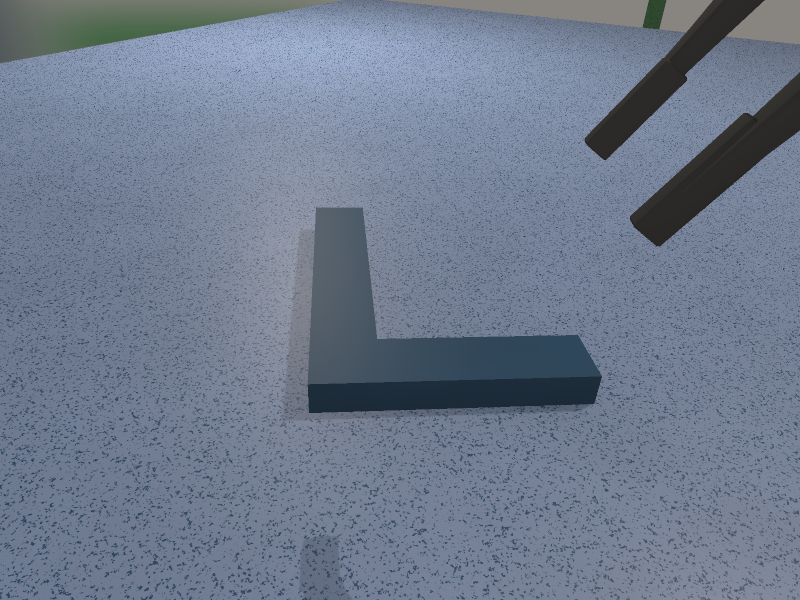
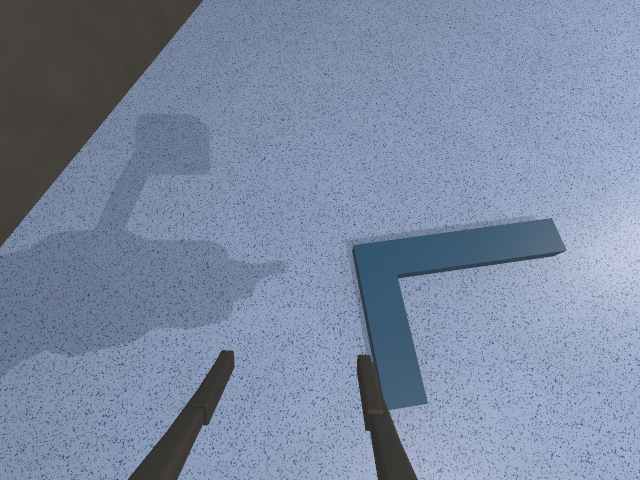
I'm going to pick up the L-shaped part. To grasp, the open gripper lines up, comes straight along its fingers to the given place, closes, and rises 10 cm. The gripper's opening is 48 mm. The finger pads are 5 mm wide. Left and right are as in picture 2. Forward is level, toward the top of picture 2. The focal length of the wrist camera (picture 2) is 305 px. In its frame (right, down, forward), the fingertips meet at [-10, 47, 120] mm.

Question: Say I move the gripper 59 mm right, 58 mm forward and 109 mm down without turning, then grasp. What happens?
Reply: It's held firmly, and lifts cleanly.

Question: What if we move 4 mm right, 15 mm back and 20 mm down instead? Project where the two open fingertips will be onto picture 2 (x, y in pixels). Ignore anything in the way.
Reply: [252, 396] and [362, 399]

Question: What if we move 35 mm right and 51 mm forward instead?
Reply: [323, 238] and [429, 240]

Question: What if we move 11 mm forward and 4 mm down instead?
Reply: [239, 330] and [354, 333]

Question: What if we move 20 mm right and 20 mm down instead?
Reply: [289, 358] and [395, 361]
